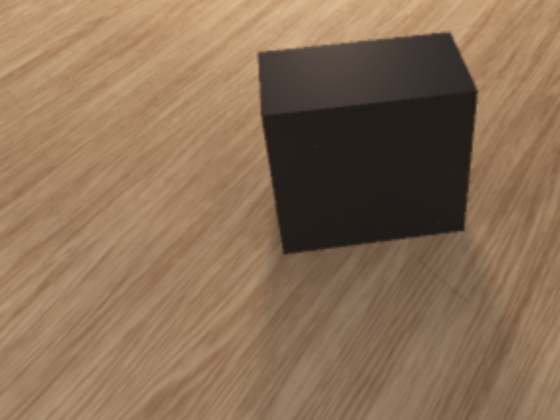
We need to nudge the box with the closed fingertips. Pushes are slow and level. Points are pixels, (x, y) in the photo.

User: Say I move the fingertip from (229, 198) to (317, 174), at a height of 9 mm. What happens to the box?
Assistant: It slides, and turns clockwise by about 15° (seen from above).
